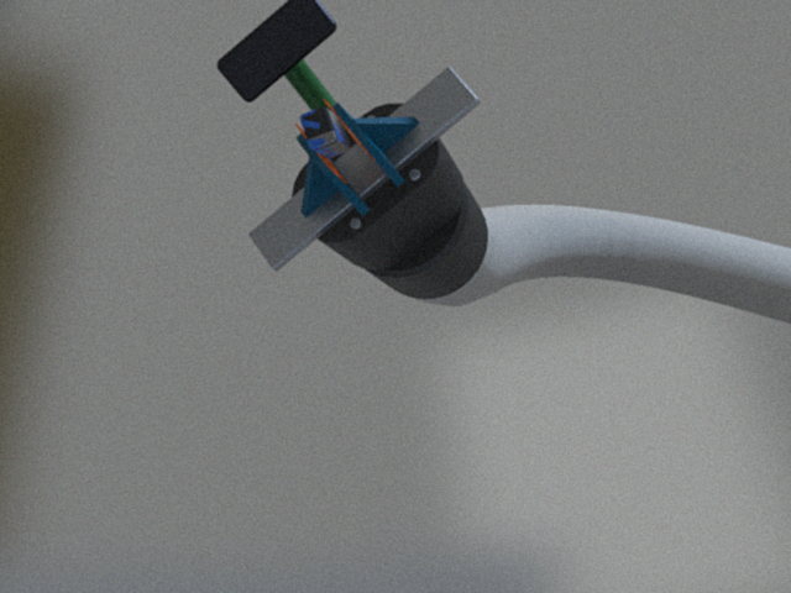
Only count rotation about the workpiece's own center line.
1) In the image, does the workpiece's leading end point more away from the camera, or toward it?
toward
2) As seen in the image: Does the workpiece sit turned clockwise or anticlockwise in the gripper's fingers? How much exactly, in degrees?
clockwise, 20°
